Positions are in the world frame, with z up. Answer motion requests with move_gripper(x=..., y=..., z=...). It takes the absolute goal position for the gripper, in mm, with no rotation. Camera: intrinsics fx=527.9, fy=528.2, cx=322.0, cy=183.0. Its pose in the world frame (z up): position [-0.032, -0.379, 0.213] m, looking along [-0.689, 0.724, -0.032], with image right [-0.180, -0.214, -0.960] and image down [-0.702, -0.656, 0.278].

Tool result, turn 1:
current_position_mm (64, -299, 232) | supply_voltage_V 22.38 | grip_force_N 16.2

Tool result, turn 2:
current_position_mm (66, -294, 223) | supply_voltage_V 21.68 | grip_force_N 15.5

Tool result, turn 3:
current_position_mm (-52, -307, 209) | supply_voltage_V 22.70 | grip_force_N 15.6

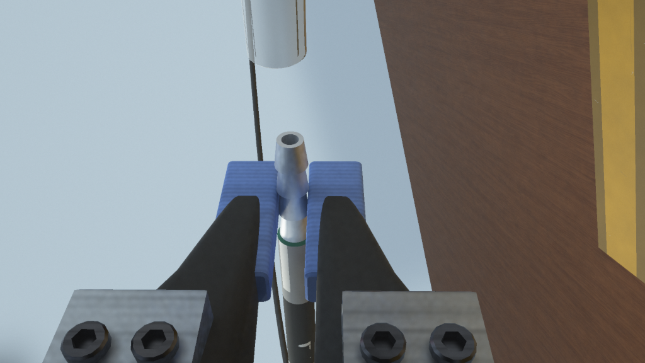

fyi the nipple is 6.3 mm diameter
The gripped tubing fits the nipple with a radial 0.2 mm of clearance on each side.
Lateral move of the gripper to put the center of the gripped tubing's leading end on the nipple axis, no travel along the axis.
move_gripper(x=-52, y=-306, z=208)

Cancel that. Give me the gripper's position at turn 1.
(64, -299, 232)
